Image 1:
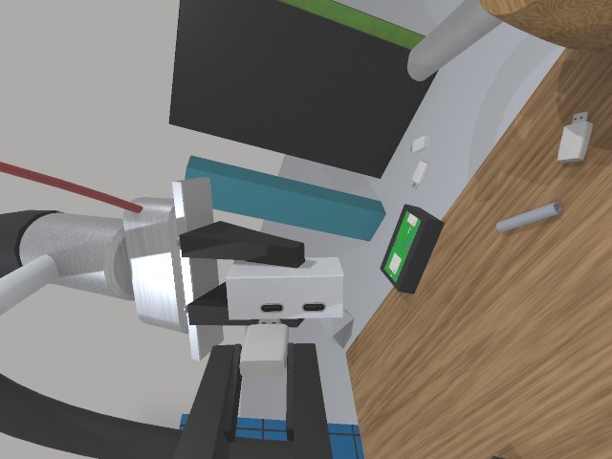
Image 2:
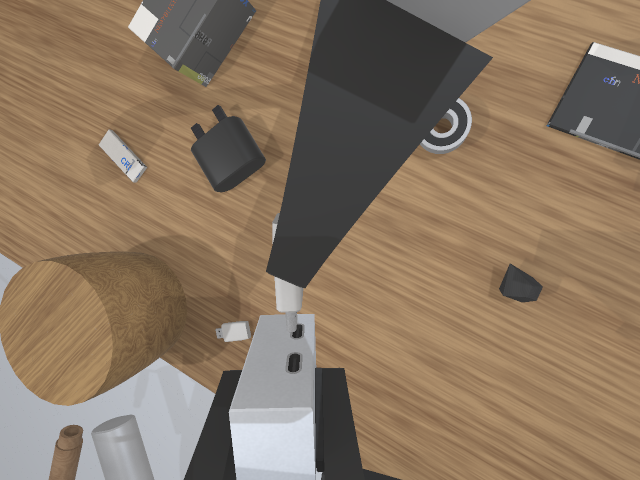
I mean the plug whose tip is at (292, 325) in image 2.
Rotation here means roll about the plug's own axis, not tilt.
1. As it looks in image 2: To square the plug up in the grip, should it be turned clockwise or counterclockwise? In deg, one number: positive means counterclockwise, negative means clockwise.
0
